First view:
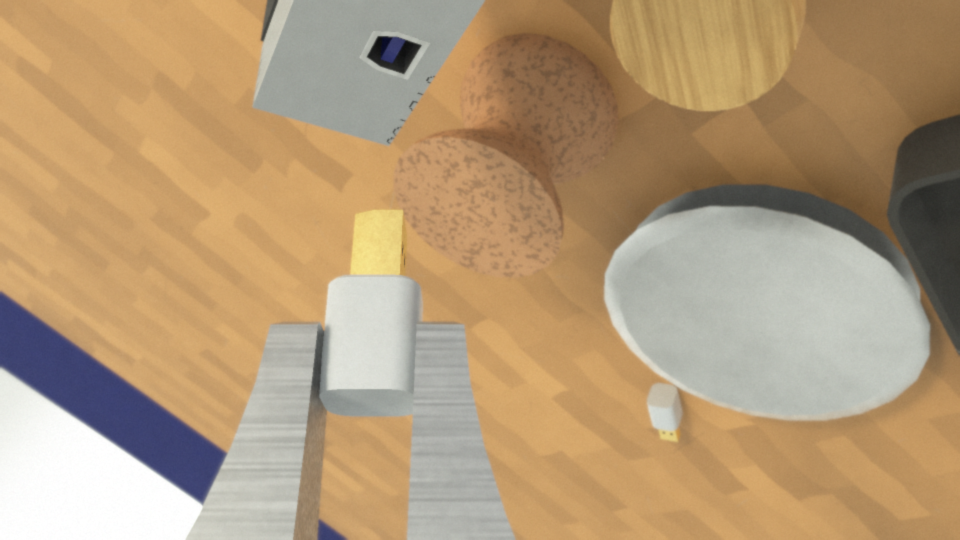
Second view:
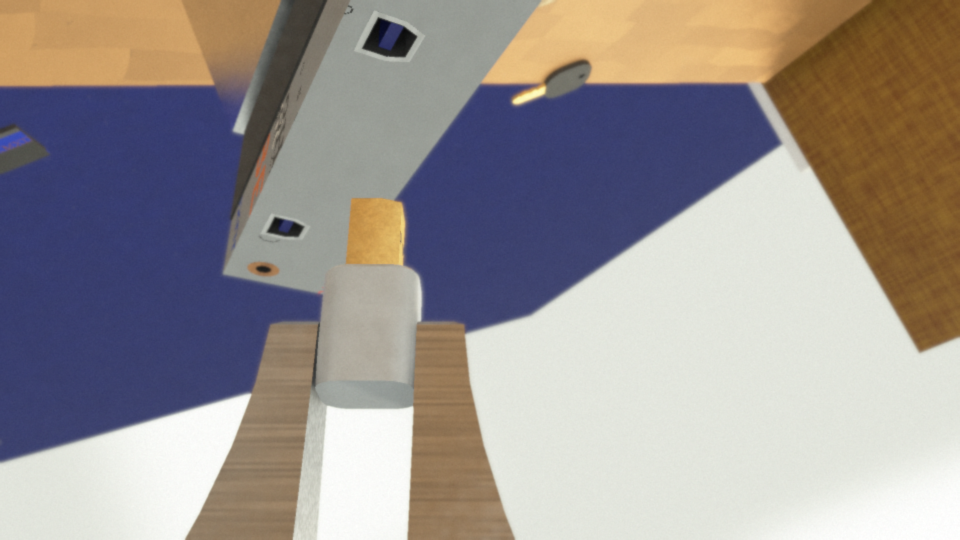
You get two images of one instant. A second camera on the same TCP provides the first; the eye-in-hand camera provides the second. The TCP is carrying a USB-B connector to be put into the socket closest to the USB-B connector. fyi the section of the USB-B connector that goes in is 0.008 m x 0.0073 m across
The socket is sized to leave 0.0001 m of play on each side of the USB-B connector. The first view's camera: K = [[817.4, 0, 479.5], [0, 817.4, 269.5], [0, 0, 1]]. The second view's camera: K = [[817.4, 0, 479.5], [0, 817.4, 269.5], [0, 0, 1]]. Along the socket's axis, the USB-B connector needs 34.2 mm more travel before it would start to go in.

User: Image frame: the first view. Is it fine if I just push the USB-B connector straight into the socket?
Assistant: Not yet. Turn the USB-B connector 26° clockwise, as seen from its tail end. Then push it straight in.
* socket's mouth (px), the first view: [392, 53]
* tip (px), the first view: [381, 222]
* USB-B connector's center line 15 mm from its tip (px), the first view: [375, 310]
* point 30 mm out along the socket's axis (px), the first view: [383, 199]
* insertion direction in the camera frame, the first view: [0.00, -0.89, 0.47]
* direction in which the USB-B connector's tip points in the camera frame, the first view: [0.00, -0.89, 0.47]
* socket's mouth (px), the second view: [390, 40]
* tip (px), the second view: [379, 211]
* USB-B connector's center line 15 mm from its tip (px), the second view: [373, 301]
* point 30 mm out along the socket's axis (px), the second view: [380, 187]
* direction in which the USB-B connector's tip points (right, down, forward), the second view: [0.00, -0.89, 0.47]
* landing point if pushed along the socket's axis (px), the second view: [390, 40]
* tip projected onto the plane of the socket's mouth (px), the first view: [392, 53]
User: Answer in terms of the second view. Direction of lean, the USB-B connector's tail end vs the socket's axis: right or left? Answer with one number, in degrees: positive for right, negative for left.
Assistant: 0
